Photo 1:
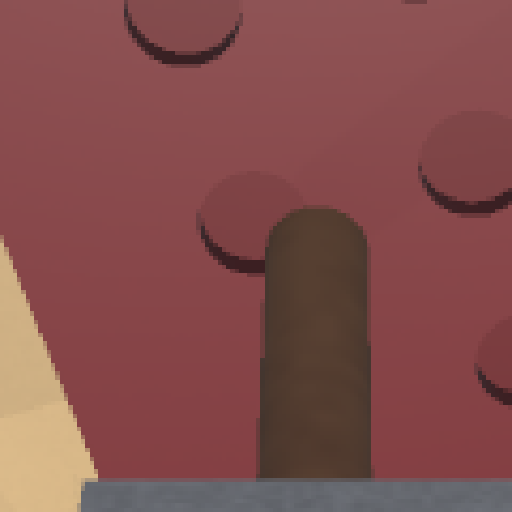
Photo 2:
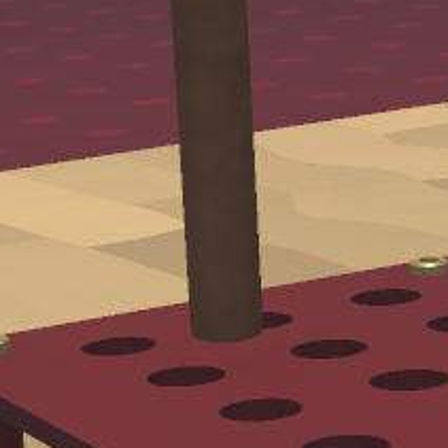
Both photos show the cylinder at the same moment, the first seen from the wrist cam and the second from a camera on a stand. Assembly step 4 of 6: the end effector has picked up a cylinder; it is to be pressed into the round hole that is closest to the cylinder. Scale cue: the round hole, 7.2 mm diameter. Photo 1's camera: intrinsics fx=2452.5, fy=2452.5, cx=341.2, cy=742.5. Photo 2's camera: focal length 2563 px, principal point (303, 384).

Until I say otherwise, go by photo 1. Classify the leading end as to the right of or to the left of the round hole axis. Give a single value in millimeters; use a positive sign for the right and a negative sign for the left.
4

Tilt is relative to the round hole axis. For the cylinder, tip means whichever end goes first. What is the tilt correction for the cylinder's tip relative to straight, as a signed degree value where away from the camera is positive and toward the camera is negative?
+7°

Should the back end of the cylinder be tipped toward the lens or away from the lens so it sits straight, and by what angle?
Toward the lens, 7°
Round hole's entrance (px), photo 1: (254, 223)
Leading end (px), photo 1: (316, 251)
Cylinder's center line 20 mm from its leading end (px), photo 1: (315, 446)
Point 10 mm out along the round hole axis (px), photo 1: (251, 295)
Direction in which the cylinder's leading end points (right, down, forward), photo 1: [0.00, -0.70, 0.71]
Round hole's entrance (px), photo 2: (186, 376)
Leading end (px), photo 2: (227, 330)
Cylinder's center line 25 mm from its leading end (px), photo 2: (211, 58)
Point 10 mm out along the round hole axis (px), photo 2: (177, 267)
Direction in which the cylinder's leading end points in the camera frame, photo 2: [0.04, 0.93, 0.37]
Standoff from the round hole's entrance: 4 mm
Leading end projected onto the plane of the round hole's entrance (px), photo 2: (230, 371)
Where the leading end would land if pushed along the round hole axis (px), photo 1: (316, 224)
